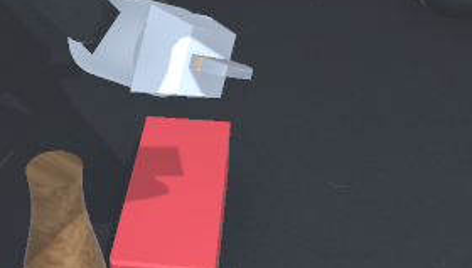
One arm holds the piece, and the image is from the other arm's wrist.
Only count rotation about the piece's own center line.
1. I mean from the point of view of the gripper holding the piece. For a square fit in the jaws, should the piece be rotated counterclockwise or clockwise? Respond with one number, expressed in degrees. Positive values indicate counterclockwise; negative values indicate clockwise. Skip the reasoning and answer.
+4

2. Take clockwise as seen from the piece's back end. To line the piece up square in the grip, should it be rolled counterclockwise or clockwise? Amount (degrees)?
counterclockwise, 4°
